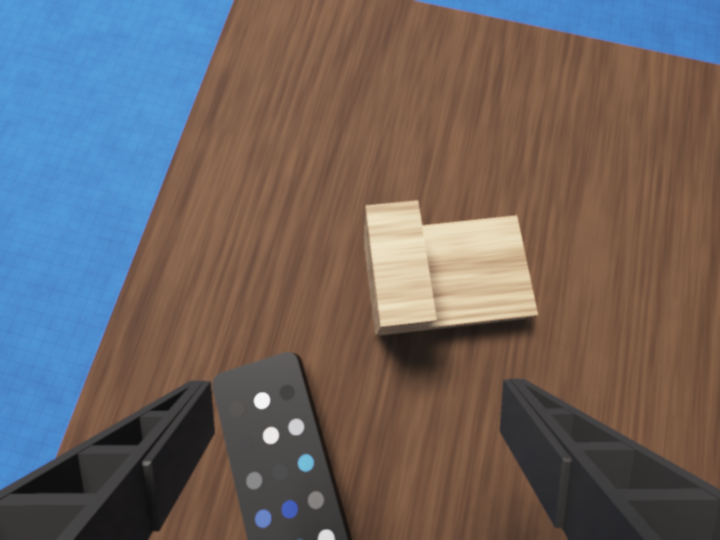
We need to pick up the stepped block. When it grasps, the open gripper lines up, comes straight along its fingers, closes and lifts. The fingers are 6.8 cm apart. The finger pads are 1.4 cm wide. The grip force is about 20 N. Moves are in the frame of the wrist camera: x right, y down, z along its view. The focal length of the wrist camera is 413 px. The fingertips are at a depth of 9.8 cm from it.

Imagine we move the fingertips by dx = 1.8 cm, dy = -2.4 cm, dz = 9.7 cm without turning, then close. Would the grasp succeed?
Yes

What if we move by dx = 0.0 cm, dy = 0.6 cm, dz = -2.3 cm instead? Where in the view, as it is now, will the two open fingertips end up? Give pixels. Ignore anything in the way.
(169, 481) and (542, 478)

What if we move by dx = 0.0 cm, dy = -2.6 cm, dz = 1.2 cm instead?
(229, 293) and (485, 292)
